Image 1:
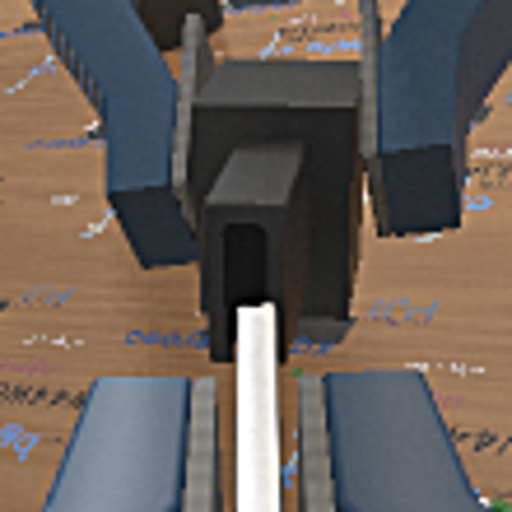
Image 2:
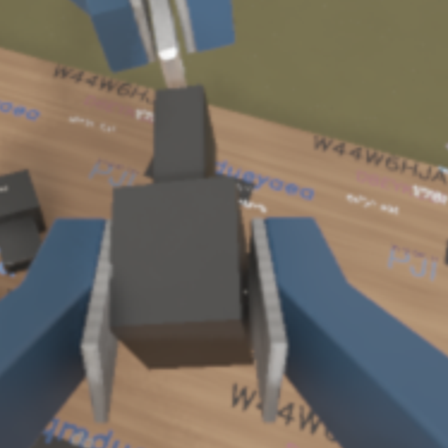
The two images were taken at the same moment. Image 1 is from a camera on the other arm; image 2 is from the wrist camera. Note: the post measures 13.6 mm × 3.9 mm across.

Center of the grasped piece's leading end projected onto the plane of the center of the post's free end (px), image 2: (178, 72)
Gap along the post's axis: 12.7 mm
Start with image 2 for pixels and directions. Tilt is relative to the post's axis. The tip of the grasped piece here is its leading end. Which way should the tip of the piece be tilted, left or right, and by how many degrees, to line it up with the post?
Left, 8 degrees
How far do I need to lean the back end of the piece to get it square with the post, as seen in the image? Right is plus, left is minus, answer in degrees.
8°
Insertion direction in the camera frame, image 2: [-0.14, -0.88, 0.46]
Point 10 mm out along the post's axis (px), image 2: (181, 115)
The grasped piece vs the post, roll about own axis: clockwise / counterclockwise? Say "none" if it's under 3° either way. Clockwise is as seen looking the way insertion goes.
none
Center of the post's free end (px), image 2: (174, 79)
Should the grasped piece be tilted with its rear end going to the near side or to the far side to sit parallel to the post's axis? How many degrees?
Near side, 5°
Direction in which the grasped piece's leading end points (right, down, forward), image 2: [0.00, -0.93, 0.37]
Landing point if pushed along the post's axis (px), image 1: (245, 348)
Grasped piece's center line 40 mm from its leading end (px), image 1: (289, 173)
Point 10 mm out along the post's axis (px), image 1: (256, 312)
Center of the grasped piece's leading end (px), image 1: (245, 288)
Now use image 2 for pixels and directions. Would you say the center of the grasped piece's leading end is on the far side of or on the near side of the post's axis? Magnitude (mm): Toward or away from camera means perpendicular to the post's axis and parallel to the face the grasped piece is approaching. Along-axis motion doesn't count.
Near side, 1.6 mm
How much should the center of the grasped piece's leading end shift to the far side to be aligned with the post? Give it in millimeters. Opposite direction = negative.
1.6
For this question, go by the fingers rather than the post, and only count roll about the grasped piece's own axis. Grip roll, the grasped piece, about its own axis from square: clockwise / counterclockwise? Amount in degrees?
Counterclockwise, 10°
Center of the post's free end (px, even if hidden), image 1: (257, 361)
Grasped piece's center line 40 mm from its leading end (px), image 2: (188, 313)
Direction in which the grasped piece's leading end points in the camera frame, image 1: [-0.16, 0.56, -0.81]
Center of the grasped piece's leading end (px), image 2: (187, 119)
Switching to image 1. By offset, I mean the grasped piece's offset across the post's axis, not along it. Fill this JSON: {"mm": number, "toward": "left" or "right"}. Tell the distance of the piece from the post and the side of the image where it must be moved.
{"mm": 1.2, "toward": "right"}
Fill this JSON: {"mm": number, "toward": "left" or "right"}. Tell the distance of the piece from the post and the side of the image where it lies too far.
{"mm": 1.2, "toward": "left"}
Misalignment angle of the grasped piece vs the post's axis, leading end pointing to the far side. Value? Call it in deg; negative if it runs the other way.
-5
